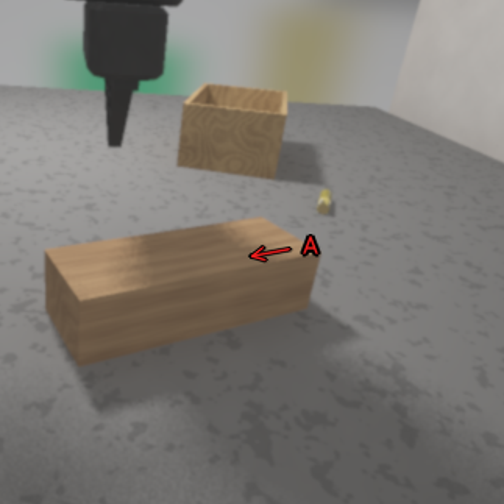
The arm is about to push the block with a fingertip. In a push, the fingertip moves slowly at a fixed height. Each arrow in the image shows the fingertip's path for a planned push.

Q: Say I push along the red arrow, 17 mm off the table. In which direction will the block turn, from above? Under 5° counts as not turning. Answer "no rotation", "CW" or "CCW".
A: no rotation
